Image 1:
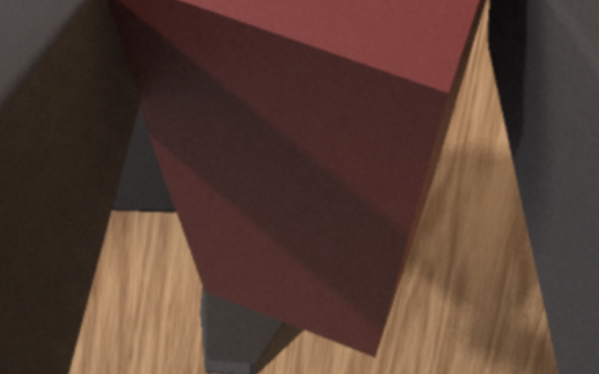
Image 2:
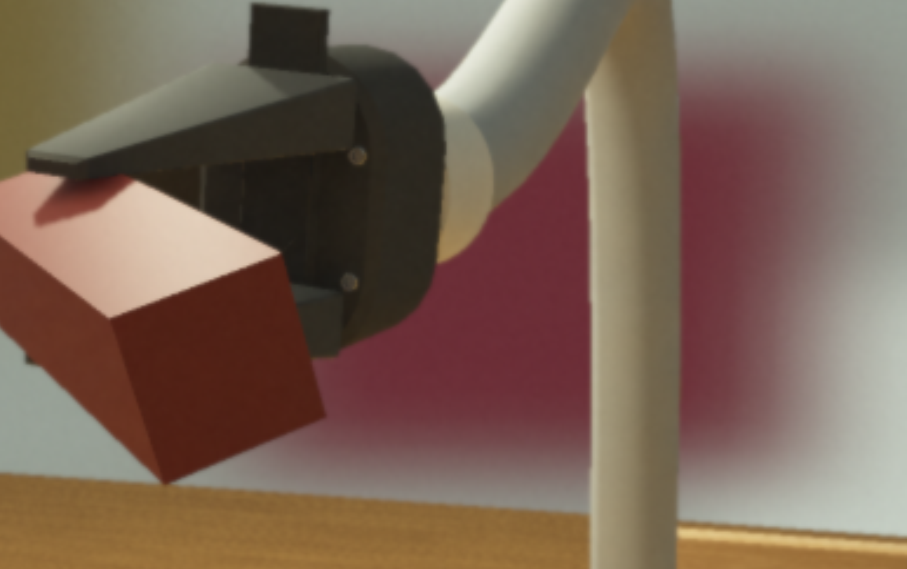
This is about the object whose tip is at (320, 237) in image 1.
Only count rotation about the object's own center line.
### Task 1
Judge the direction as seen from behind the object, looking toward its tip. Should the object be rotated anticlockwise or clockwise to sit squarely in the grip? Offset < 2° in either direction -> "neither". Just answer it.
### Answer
Anticlockwise
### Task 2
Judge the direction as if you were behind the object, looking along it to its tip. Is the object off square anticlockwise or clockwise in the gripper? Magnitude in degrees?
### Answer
Clockwise, 19°
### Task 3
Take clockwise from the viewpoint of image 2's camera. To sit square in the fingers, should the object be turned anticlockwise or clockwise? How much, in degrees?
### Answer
Clockwise, 19°
